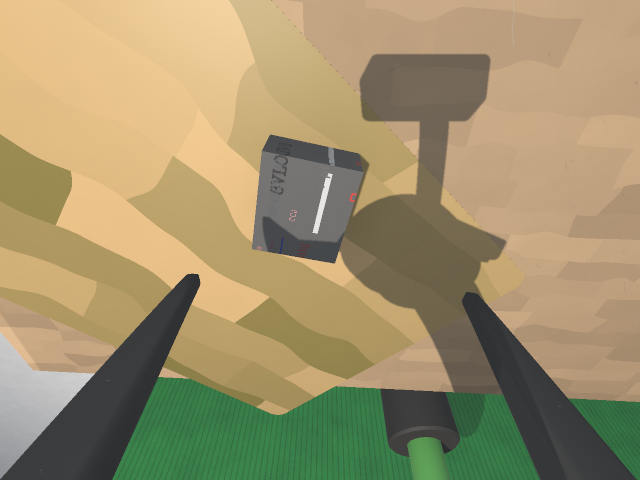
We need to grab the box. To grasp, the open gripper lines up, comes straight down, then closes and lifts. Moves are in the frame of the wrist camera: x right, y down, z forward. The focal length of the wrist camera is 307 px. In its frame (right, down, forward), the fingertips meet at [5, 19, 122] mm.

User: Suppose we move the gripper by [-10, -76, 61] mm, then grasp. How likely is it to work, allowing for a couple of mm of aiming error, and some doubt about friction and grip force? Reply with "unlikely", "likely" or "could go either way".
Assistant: could go either way
